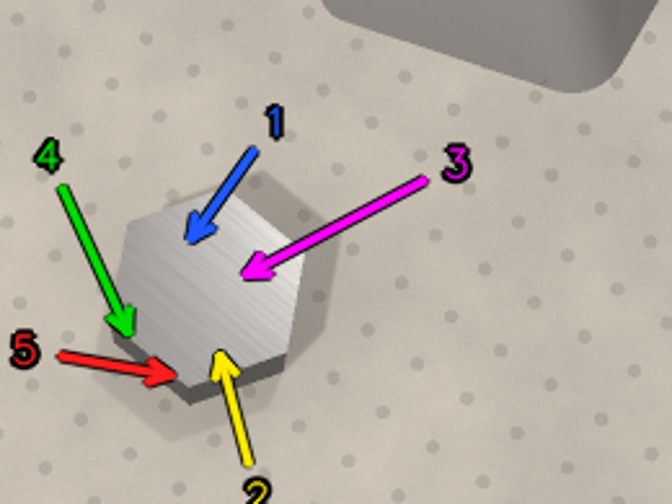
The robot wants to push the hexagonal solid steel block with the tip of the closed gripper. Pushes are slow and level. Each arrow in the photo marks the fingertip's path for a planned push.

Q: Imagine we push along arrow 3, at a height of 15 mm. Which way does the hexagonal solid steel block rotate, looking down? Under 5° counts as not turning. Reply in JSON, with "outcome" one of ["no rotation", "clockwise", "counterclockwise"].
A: {"outcome": "no rotation"}
